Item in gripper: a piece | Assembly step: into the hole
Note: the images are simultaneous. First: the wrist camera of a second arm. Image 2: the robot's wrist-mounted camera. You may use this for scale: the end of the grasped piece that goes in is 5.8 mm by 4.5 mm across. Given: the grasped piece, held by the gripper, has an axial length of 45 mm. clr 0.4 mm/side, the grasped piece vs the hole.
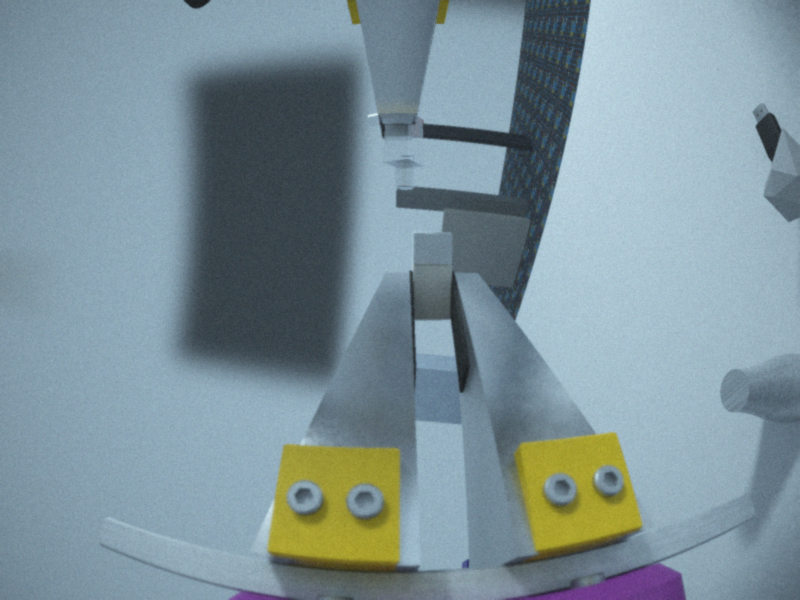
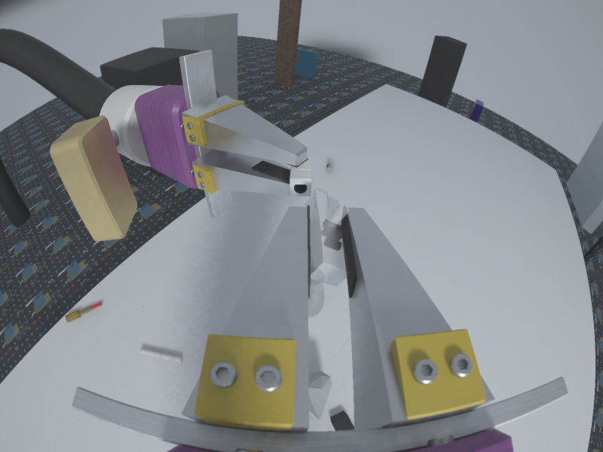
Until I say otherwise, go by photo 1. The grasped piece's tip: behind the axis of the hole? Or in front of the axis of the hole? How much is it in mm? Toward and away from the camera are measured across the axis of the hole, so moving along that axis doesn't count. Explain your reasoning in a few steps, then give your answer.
Photo 1: tip at (403, 188), hole at (431, 232)
Photo 2: tip at (320, 191), hole at (300, 188)
Let g be the gap along the axis, d the offset away from photo 1's camera, and s the offset to the right in photo 1
s ≈ -8.0 mm
In photo 1 it looks 13.2 mm out along the axis: 1.0 g - 0.01 d = 13.2
In photo 2 it looks 8.6 mm across the axis (right is positive): 1.0 d - 0.03 s = 8.6
Solving: g = 13.3 mm, d = 8.4 mm
So: 8.4 mm behind
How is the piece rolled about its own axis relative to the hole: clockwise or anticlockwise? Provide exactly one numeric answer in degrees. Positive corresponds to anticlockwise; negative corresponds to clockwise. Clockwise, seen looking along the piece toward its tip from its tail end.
-30
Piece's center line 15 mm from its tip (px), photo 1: (404, 141)
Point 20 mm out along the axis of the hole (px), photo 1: (431, 161)
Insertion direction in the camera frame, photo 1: [0.00, 0.98, 0.17]
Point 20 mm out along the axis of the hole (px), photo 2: (299, 214)
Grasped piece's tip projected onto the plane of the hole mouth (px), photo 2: (319, 175)
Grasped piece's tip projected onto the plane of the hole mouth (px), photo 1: (403, 232)
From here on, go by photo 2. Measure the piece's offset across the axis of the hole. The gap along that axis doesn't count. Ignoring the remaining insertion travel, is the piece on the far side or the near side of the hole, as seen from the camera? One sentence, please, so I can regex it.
It is on the near side.
